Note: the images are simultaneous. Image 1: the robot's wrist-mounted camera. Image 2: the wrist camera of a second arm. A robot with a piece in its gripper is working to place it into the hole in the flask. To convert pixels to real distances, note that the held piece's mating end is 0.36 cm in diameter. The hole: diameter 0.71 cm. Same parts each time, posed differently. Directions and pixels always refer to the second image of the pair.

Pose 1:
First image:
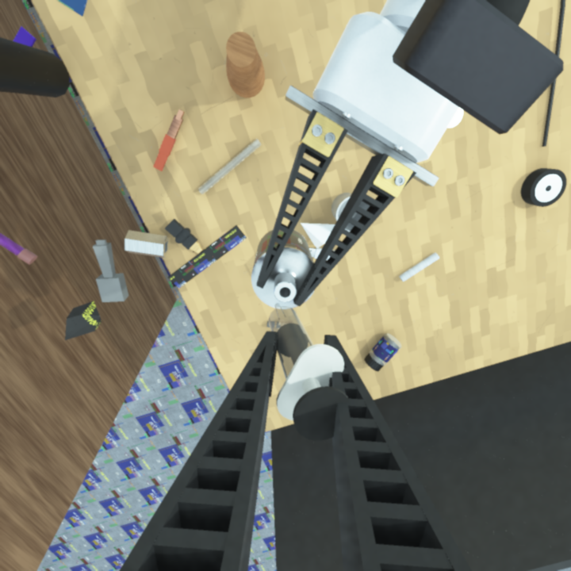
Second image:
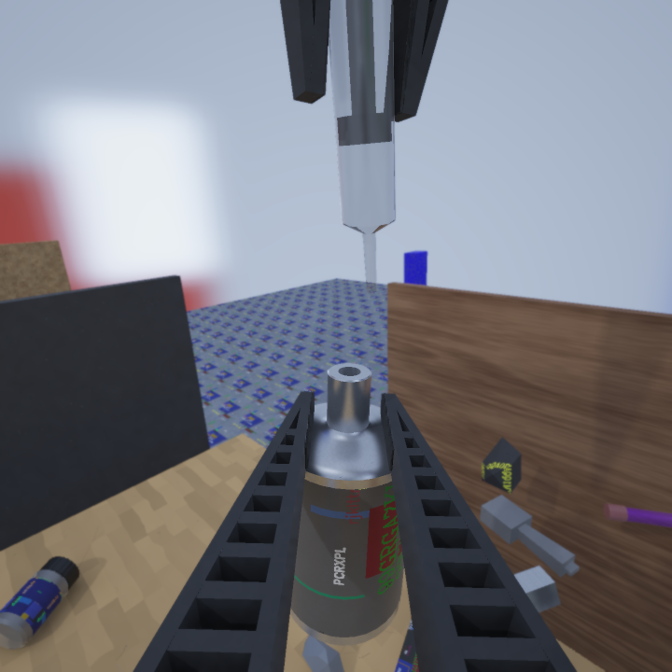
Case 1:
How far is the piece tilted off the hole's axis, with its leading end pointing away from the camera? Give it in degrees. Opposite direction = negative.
+8.1
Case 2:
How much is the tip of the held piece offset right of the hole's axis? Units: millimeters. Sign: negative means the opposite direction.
+5.6
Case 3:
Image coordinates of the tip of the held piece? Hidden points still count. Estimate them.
(371, 291)
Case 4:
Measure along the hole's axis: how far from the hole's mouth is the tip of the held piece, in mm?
25.5 mm

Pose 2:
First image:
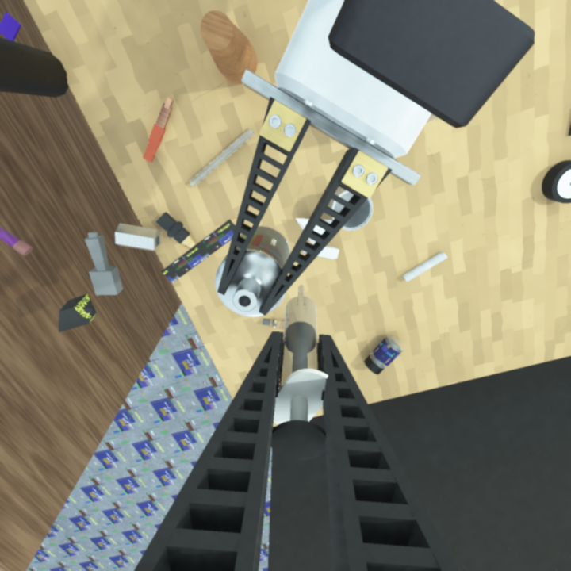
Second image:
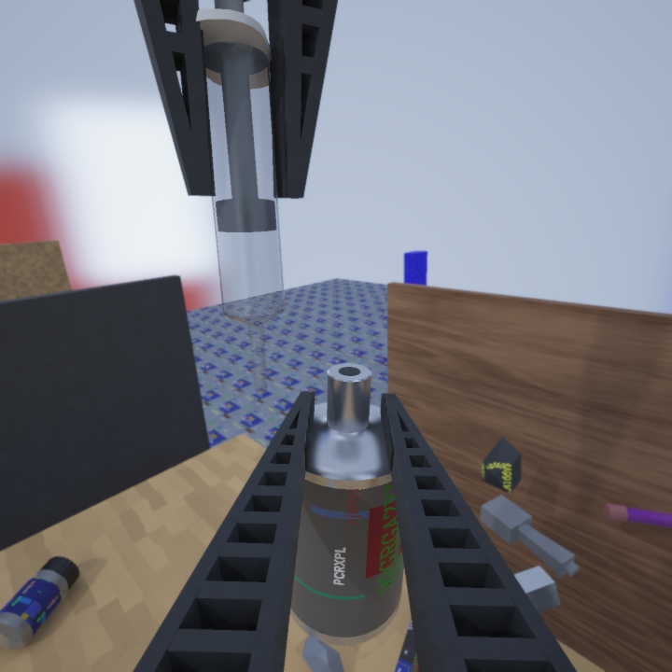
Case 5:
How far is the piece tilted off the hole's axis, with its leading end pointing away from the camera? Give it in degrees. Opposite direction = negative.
-7.2
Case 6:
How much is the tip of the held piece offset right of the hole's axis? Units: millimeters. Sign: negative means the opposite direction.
-24.1
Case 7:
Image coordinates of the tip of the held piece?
(261, 391)
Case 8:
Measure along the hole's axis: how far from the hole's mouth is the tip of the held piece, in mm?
5.2 mm
